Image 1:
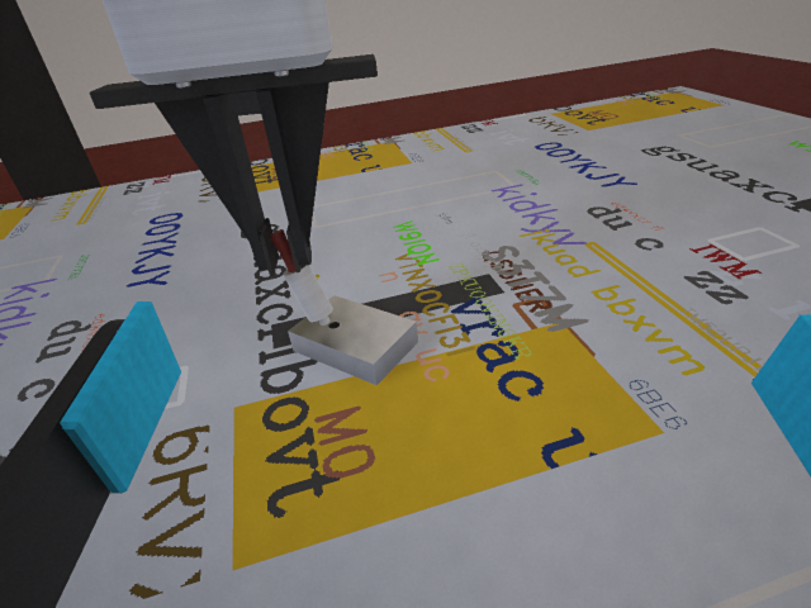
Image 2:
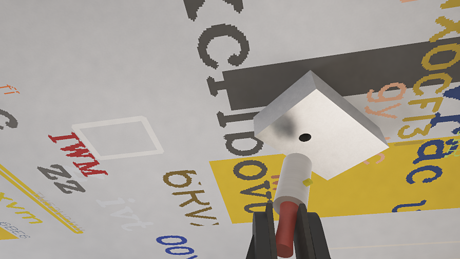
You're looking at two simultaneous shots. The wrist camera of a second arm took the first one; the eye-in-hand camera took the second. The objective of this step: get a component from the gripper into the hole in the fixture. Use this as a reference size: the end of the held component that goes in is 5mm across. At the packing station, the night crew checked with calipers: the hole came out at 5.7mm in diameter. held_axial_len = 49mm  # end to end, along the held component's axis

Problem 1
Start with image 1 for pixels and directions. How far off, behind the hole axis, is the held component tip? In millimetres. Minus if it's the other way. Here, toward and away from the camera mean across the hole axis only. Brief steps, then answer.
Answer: Image 1: leading end at (325, 322), hole at (334, 325)
Image 2: leading end at (298, 157), hole at (305, 137)
Let g be the gap along the axis, d the offset away from image 1's camera, and s the offset to the right in image 1
s ≈ -3.7 mm
In image 1 it looks 2.0 mm out along the axis: 0.82 g + 0.58 d + 0.01 s = 2.0
In image 2 it looks 8.2 mm out along the axis: 0.75 g - 0.65 d + 0.11 s = 8.2
Solving: g = 6.5 mm, d = -5.7 mm
So: -5.7
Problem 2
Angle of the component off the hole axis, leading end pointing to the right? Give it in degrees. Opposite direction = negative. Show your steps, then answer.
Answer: Leading end at (325, 322)
30 mm back along its center line: (295, 269)
If it were straight, that would be at (313, 269)
The difference has a component of 17.1 px to the left
At about 2.25 px/mm, that's 17.1 / 2.25 = 7.6 mm
Its back end leans asin(7.6 / 30) = 15° that way, so its leading end points to the right
So: 15
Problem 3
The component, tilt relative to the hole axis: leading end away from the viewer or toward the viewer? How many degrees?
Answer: 13 degrees toward
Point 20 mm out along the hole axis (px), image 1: (326, 291)
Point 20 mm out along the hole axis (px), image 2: (313, 173)
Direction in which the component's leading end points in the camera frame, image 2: [0.30, -0.55, 0.78]
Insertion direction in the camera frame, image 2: [0.02, -0.71, 0.70]
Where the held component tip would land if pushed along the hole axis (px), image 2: (296, 146)
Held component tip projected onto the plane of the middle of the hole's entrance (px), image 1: (328, 333)
